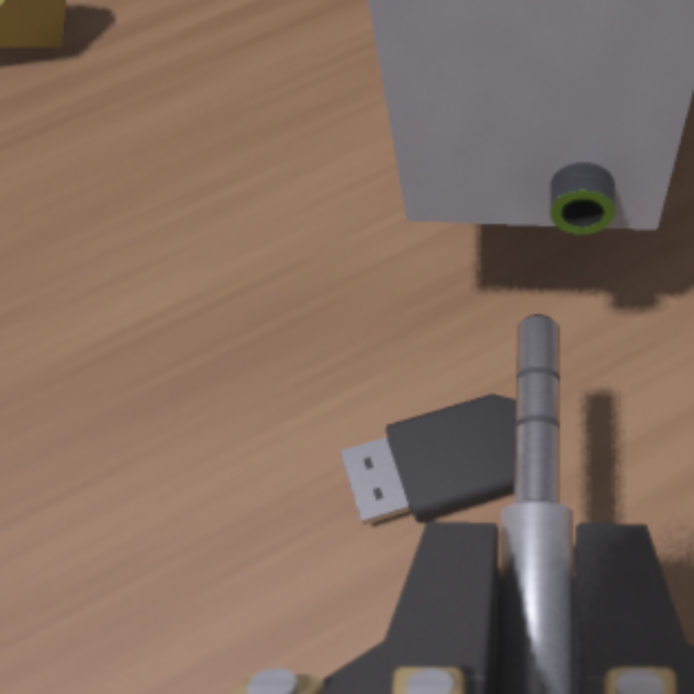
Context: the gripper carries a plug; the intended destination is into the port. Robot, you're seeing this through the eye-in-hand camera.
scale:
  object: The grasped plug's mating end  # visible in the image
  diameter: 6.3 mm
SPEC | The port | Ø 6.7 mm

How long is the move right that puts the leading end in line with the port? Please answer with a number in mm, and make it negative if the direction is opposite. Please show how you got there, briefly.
Leading end at [538, 322], port at [582, 212]
Gap along the axis ≈ 18.2 mm
Pushed straight in, it lands at [539, 217]
Its miss has a component of 43.4 px left
Scale that way ≈ 6.5 px/mm
Offset = 43.4 / 6.5 = 6.7 mm
=> 6.7
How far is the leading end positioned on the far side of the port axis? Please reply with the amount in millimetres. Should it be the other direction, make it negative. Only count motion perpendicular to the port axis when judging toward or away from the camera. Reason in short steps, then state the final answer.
Leading end at [538, 322], port at [582, 212]
Gap along the axis ≈ 18.2 mm
Pushed straight in, it lands at [539, 217]
Its miss has a component of 4.0 px to the far side
Scale that way ≈ 4.25 px/mm
Offset = 4.0 / 4.25 = 0.9 mm
=> 0.9
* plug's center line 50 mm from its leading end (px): [536, 655]
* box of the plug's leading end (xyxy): [523, 314, 553, 330]
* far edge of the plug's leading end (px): [538, 330]
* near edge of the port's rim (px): [583, 198]
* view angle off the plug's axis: 59°
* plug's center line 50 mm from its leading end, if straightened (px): [536, 655]
